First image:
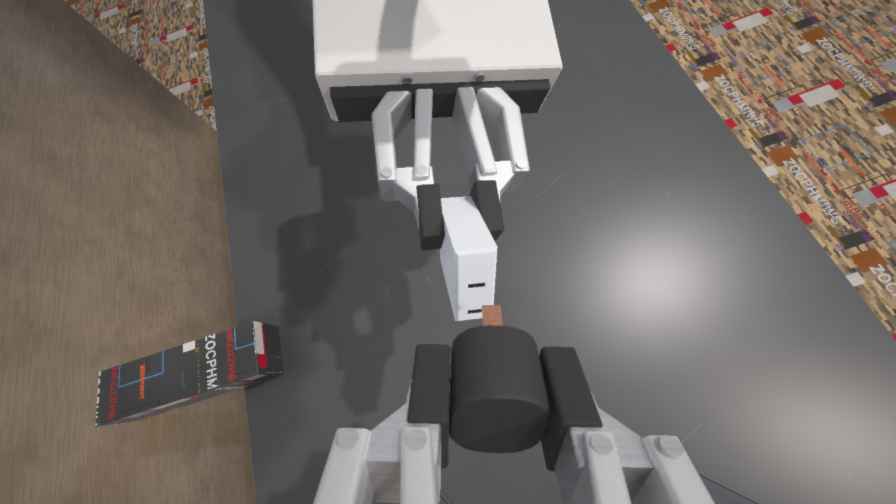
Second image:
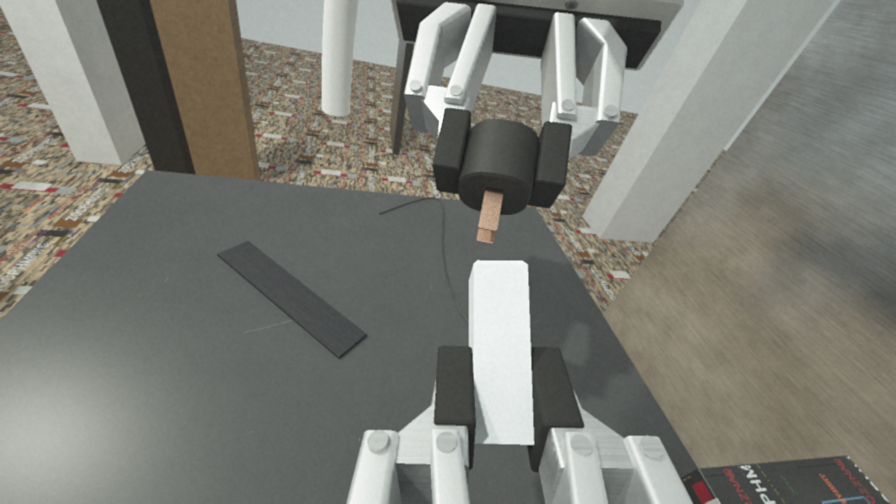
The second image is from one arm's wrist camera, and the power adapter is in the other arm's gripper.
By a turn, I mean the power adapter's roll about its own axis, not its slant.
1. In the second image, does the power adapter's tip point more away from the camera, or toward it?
Toward

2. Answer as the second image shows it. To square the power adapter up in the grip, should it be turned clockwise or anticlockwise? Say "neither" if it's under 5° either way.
neither

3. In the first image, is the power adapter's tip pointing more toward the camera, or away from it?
Away
